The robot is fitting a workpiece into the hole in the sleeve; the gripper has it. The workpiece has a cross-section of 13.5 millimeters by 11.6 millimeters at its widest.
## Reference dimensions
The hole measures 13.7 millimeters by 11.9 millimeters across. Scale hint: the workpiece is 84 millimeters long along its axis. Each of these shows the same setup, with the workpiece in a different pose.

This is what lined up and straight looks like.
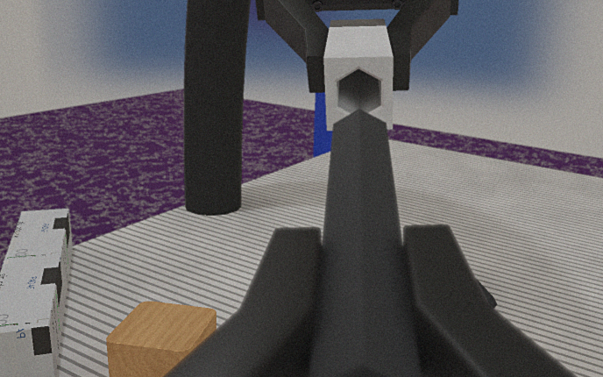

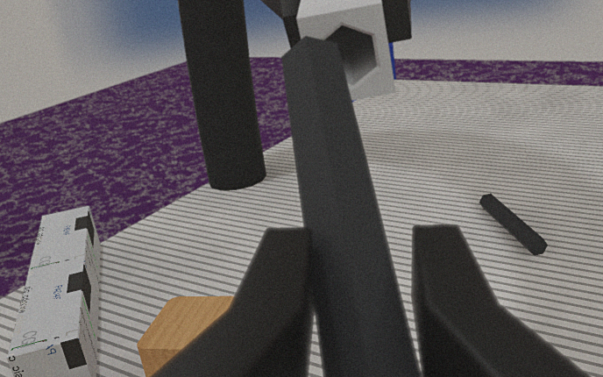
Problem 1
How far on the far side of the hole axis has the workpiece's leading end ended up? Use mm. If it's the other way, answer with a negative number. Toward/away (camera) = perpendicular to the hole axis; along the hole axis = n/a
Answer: -0.6
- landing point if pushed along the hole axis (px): (314, 52)

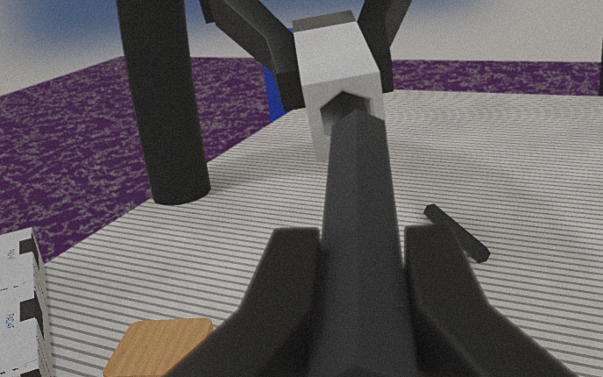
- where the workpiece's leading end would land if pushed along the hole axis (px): (353, 117)

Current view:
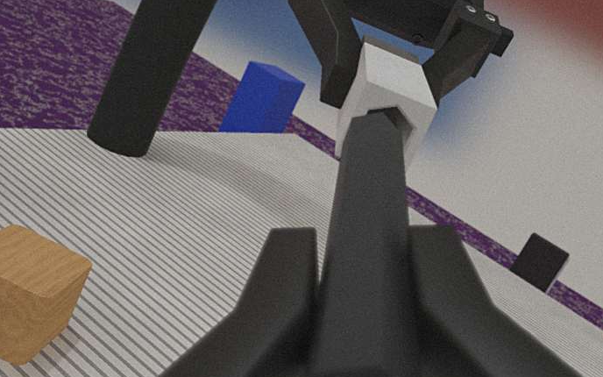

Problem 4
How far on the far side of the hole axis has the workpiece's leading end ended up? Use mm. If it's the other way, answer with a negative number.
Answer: -3.2
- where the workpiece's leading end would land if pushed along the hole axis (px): (370, 121)

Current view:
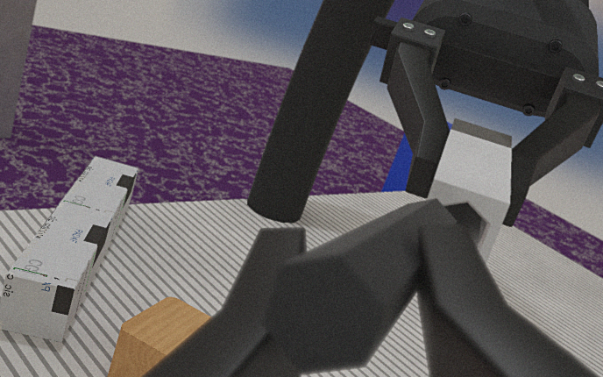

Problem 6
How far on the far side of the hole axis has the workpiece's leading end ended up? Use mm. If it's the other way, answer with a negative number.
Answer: -1.9
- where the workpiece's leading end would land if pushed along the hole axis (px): (430, 214)

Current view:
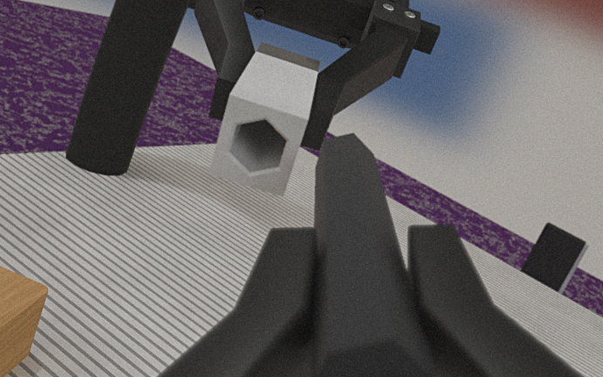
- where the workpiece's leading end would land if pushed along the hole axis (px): (344, 155)

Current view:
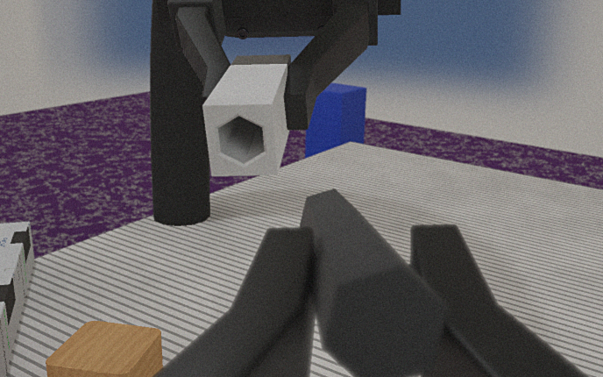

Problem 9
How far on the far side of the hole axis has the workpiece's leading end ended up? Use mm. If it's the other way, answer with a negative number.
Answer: 0.2
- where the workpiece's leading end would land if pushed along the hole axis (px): (331, 165)

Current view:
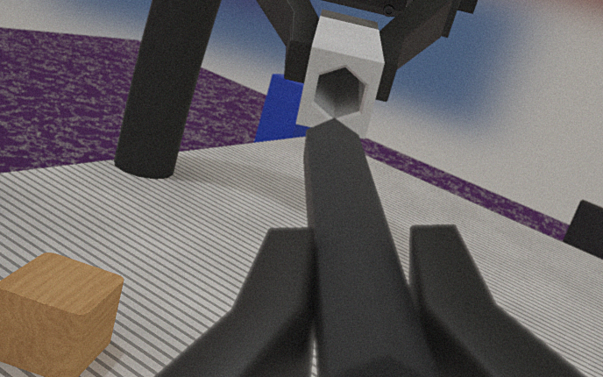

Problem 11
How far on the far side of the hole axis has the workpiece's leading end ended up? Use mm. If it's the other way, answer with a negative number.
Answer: 5.7
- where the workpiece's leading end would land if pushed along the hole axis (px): (333, 115)
